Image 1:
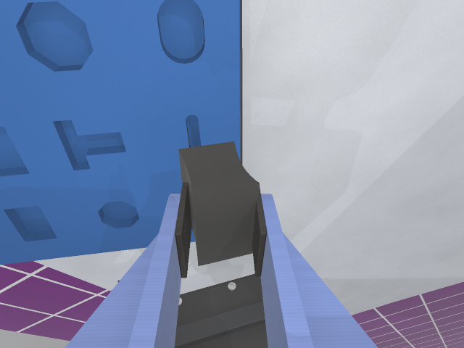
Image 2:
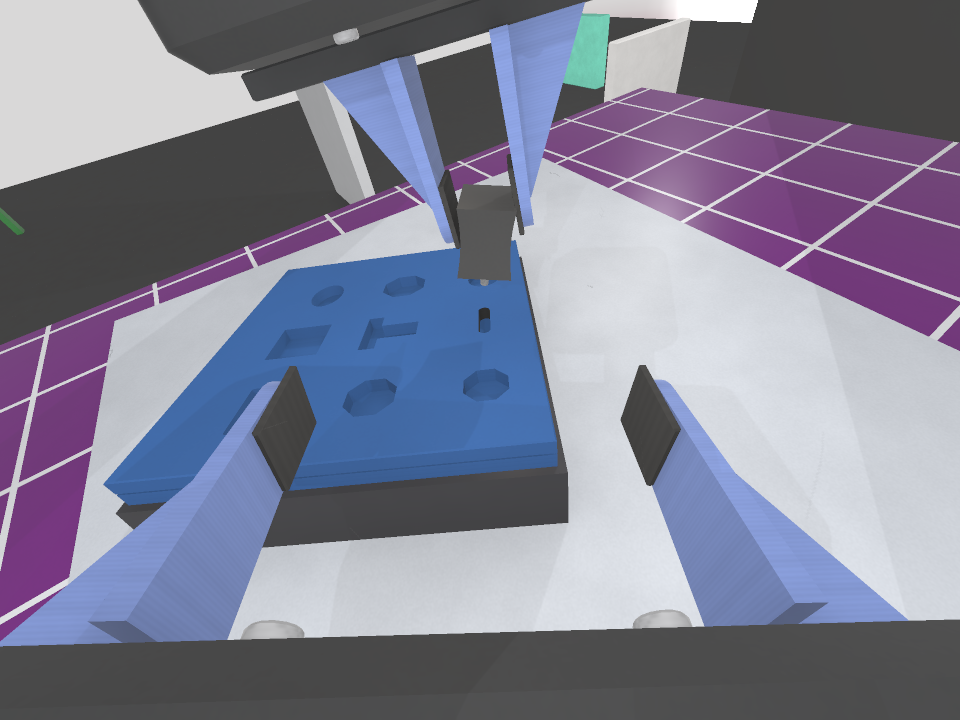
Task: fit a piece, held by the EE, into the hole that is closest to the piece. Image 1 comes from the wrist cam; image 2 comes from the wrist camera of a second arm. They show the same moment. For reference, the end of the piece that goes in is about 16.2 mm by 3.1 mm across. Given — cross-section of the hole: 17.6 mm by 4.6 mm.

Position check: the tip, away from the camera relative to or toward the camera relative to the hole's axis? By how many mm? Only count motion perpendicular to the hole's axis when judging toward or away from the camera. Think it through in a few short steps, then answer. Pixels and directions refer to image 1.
Image 1: tip at [204, 170], hole at [193, 136]
Image 2: tip at [484, 277], hole at [484, 319]
Let g be the gap along the axis, d the offset away from image 1's camera, and s the offset to the right in image 1
s ≈ 2.7 mm
In image 1 it looks 11.7 mm out along the axis: 0.51 g + 0.86 d - 0.02 s = 11.7
In image 2 it looks 14.4 mm out along the axis: 0.84 g - 0.54 d - 0.05 s = 14.4
Solving: g = 18.9 mm, d = 2.5 mm
=> 2.5 mm away
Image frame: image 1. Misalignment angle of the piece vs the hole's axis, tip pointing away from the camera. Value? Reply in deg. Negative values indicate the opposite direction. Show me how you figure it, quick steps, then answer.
Tip at [204, 170]
20 mm back along its center line: [219, 210]
If it were straight, that would be at [208, 213]
The difference has a component of 0.6 px toward the camera
At about 2.52 px/mm, that's 0.6 / 2.52 = 0.2 mm
Its rear end leans asin(0.2 / 20) = 1° that way, so its tip points away from the camera
=> 1
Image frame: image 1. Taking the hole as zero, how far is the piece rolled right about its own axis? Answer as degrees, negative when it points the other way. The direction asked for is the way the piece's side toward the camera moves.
2
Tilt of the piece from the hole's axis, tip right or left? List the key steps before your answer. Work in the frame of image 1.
Tip at [204, 170]
20 mm back along its center line: [219, 210]
If it were straight, that would be at [208, 213]
The difference has a component of 11.4 px right
At about 3.54 px/mm, that's 11.4 / 3.54 = 3.2 mm
Its rear end leans asin(3.2 / 20) = 9° that way, so its tip points left
=> Left
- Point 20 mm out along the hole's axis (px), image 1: [196, 167]
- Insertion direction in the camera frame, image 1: [-0.13, -0.61, 0.78]
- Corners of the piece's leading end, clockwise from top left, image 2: [481, 269], [488, 269], [487, 285], [480, 285]
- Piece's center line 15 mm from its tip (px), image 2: [486, 234]
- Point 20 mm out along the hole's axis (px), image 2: [476, 271]
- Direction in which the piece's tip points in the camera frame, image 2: [-0.03, 0.80, 0.61]
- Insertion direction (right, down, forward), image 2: [0.13, 0.78, 0.61]
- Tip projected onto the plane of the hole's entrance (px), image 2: [491, 322]
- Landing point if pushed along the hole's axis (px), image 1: [201, 141]
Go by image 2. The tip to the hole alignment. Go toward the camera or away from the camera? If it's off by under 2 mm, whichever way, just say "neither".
Away
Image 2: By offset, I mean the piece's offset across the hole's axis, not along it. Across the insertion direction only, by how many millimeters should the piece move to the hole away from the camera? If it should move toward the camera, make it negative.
+2.8 mm
